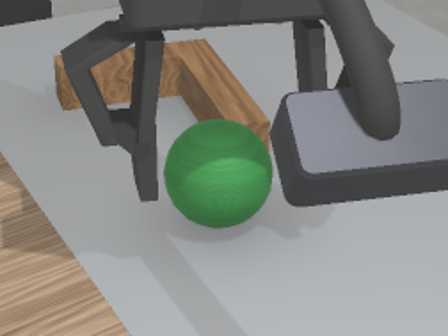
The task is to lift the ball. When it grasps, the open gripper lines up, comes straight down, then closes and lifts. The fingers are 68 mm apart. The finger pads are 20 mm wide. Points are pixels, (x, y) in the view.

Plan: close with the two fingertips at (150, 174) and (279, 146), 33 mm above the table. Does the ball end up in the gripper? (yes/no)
yes
